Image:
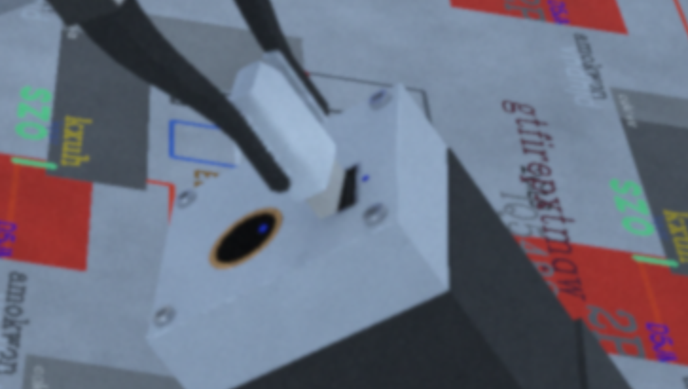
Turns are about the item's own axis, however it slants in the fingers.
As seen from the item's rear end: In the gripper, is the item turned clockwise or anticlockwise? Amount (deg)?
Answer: 16 degrees anticlockwise
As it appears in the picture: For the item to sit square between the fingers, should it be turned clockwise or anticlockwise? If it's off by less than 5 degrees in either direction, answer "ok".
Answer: Clockwise
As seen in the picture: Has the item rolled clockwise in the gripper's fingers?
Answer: No
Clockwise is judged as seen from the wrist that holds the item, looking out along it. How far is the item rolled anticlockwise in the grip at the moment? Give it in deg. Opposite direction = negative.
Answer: +16
